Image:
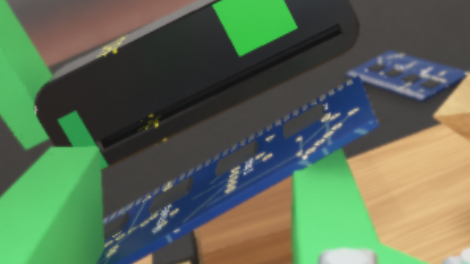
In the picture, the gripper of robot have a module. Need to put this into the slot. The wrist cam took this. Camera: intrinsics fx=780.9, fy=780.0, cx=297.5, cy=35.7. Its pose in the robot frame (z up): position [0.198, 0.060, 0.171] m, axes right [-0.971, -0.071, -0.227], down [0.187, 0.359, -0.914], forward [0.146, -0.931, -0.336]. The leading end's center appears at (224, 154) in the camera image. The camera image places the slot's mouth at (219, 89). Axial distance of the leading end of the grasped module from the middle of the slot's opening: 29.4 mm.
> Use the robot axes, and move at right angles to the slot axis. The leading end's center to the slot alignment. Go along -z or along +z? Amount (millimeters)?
5 mm +z

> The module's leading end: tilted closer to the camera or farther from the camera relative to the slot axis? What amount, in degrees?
3° farther

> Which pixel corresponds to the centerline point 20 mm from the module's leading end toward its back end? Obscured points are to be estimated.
(213, 189)

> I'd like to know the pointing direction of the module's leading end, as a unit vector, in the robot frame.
[0.12, -0.97, -0.20]

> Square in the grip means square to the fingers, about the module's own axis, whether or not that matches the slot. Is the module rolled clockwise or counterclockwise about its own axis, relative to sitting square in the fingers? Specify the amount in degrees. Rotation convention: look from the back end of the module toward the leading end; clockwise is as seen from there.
30° counterclockwise

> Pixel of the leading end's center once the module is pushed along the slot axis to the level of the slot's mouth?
(231, 109)

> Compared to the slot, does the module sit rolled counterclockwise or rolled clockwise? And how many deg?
4° counterclockwise

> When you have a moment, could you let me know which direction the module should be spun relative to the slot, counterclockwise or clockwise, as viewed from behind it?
Clockwise

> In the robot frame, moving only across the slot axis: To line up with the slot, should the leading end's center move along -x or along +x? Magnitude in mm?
1 mm +x

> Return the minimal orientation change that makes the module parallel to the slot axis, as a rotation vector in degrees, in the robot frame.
[-4, -1, 1]

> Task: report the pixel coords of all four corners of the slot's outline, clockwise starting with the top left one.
(102, 141), (335, 28), (338, 35), (106, 148)

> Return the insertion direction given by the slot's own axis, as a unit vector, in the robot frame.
[0.14, -0.98, -0.12]

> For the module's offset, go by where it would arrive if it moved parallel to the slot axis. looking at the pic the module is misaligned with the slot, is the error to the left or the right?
to the right

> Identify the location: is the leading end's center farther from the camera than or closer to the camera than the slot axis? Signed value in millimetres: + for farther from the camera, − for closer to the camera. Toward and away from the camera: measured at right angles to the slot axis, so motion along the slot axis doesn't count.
4

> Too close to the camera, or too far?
Too far.
